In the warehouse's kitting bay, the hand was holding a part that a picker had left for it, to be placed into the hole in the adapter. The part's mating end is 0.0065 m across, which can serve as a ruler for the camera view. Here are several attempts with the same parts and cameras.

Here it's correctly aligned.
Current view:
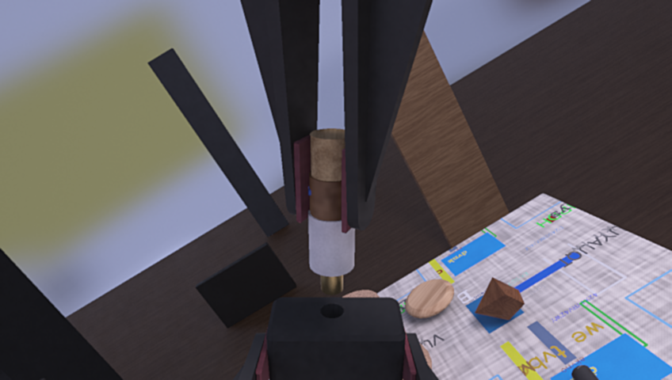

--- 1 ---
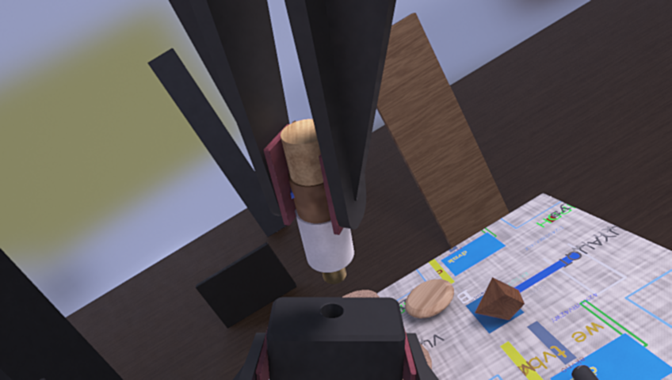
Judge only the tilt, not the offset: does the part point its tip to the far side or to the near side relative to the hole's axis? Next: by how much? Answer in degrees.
14.7 degrees to the far side

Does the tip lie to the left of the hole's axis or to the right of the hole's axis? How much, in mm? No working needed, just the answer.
0.8 mm right

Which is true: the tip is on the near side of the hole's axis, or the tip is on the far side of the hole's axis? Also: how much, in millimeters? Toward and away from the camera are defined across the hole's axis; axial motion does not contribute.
3.2 mm to the near side
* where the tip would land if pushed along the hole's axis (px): (334, 317)
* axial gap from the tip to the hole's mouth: 14.2 mm

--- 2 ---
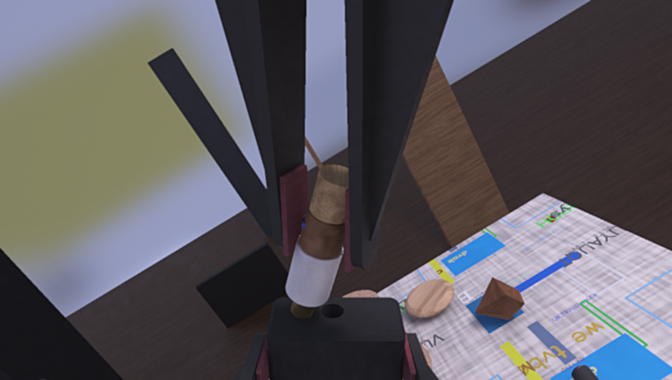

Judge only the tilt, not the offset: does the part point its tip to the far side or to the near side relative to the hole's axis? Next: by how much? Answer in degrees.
8.2 degrees to the far side

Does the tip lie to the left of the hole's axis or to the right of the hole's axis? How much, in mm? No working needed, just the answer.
8.9 mm left

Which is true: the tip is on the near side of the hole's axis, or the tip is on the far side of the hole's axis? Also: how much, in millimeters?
1.2 mm to the near side
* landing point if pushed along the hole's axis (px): (301, 313)
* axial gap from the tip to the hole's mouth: 1.0 mm

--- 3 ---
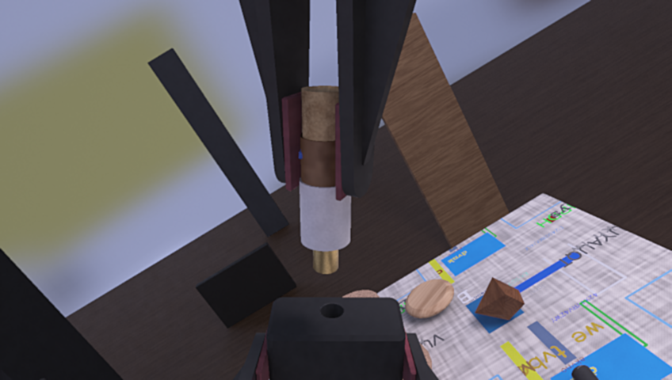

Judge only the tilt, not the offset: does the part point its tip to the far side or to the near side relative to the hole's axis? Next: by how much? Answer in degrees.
1.6 degrees to the near side

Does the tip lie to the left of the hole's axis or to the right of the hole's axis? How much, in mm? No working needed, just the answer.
1.7 mm left

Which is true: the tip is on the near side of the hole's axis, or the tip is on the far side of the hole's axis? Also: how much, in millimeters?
8.2 mm to the near side
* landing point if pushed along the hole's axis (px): (326, 328)
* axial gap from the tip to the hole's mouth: 19.9 mm

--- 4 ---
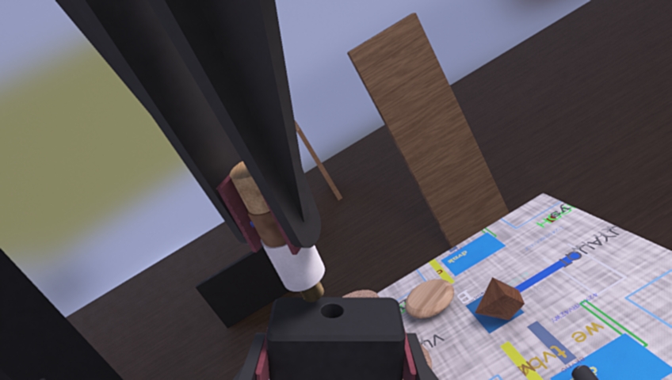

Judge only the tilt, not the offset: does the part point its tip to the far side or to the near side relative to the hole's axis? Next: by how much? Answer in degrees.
9.6 degrees to the far side

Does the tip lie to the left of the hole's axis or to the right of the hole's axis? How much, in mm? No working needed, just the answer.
5.4 mm left

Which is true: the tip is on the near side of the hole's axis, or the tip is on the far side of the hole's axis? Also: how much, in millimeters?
3.2 mm to the far side
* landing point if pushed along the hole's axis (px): (314, 304)
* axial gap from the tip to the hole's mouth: 3.6 mm
